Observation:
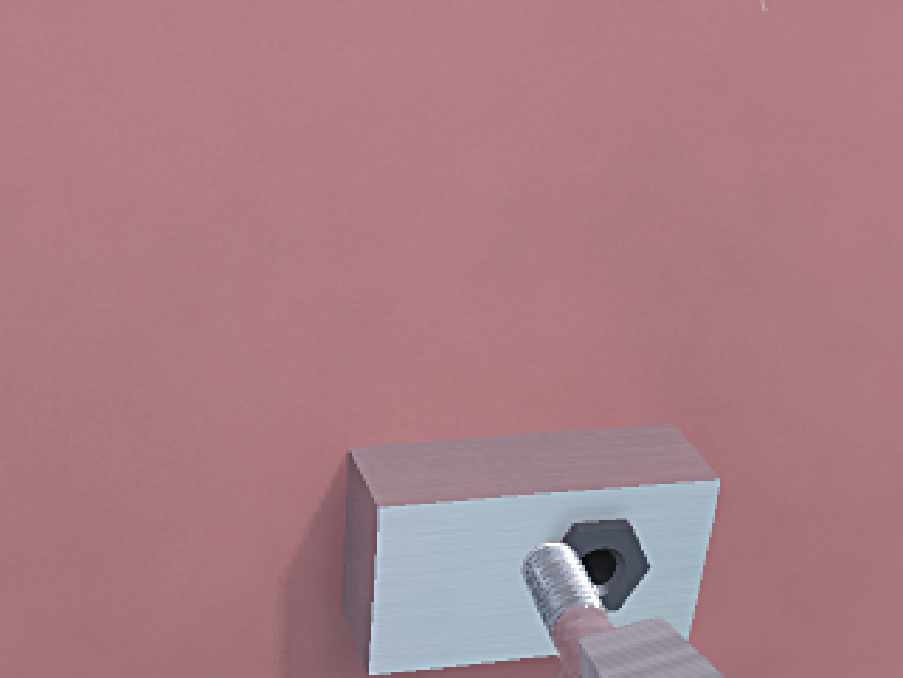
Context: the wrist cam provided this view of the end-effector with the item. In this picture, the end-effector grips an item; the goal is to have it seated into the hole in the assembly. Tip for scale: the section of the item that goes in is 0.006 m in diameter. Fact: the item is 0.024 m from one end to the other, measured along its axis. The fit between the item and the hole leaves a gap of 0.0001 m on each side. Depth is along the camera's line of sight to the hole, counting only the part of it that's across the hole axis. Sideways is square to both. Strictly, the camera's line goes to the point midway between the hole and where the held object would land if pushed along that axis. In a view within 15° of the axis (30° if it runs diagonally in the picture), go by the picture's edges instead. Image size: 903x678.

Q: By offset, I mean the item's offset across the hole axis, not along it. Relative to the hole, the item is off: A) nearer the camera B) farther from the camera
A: A
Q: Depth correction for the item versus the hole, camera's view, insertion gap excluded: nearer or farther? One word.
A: farther
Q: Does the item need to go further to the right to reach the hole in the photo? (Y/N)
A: Y
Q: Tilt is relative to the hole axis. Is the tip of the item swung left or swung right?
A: It's swung right.
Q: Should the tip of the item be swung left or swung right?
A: It should be swung left.
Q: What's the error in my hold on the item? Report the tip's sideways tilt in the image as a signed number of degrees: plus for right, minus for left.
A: 3°
